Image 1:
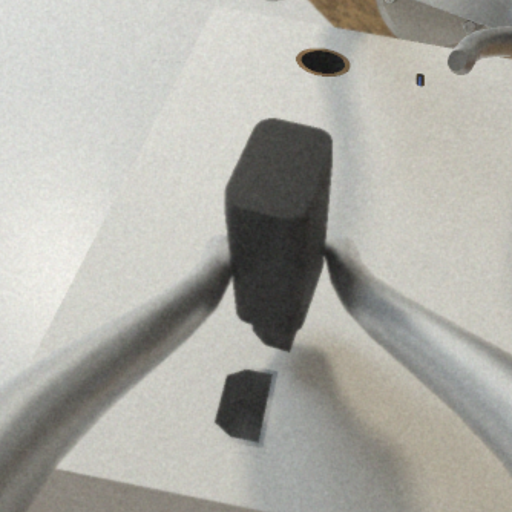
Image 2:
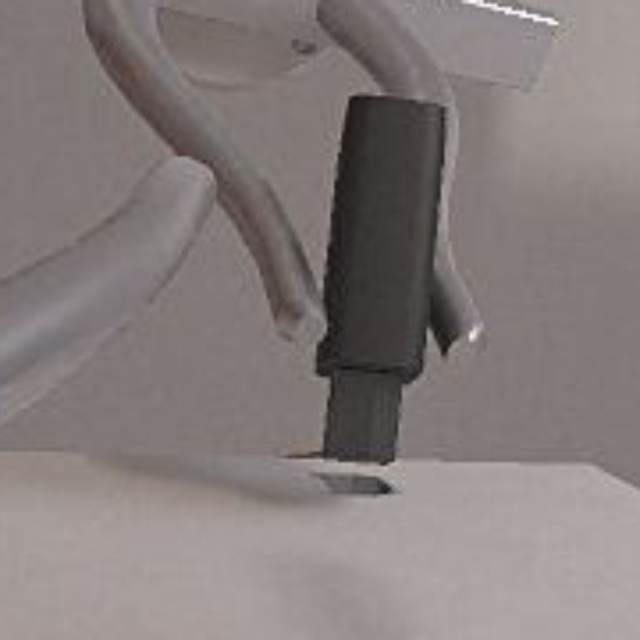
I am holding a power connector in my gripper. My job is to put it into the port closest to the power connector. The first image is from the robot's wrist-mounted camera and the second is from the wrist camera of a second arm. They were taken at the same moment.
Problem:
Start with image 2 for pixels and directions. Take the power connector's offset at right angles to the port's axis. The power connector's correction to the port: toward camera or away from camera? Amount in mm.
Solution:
Away from camera, 19 mm.
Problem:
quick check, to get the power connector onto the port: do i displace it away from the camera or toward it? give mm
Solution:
away from the camera, 19 mm
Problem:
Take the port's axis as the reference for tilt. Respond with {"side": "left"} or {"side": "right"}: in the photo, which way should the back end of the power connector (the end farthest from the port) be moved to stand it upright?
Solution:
{"side": "left"}
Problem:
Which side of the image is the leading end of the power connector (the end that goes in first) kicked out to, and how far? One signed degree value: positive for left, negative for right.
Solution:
2°
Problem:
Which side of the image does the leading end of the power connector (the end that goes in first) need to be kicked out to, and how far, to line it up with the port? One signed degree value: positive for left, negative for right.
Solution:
-2°
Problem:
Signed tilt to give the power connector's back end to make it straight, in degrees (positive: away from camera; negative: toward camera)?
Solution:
-12°
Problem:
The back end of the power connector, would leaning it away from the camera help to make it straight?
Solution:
No
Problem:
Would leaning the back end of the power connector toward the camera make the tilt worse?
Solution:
No
